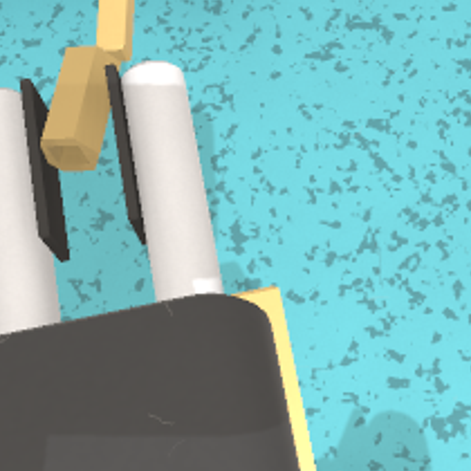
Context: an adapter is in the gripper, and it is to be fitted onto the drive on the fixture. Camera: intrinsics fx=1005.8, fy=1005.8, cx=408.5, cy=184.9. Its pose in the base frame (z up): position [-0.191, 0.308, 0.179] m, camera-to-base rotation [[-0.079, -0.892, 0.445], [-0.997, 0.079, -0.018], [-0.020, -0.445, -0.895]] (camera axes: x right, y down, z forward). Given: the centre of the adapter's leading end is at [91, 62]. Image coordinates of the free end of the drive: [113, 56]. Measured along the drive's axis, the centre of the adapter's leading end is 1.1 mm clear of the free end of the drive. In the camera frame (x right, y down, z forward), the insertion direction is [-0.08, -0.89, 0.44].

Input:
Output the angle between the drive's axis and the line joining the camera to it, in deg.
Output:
56
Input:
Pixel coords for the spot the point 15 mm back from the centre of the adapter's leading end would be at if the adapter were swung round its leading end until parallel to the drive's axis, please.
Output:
[87, 121]
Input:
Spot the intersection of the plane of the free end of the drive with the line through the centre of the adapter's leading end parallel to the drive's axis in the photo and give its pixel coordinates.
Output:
[92, 58]
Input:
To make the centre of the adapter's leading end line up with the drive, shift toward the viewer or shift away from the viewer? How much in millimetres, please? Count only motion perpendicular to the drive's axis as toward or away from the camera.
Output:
1.6 mm toward
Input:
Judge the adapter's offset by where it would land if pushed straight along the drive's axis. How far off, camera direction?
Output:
1.6 mm too far from the camera.
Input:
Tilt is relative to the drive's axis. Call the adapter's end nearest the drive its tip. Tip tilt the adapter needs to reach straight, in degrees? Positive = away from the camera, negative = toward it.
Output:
-5°
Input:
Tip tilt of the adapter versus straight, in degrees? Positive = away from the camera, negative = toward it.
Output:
+5°
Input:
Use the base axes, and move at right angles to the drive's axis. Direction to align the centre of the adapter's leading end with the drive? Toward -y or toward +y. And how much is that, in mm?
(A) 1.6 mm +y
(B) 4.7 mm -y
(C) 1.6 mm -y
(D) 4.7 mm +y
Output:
B
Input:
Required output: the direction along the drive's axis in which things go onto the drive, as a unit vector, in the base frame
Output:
[1.00, 0.00, 0.00]
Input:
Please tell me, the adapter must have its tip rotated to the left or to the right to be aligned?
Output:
To the left.
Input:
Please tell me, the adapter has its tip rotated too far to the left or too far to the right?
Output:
Too far to the right.
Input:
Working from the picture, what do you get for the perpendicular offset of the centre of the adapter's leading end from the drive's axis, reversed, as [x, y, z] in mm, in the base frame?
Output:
[0.0, -4.7, 0.2]
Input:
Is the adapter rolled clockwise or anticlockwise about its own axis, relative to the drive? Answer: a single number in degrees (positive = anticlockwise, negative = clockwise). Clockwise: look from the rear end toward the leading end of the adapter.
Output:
5
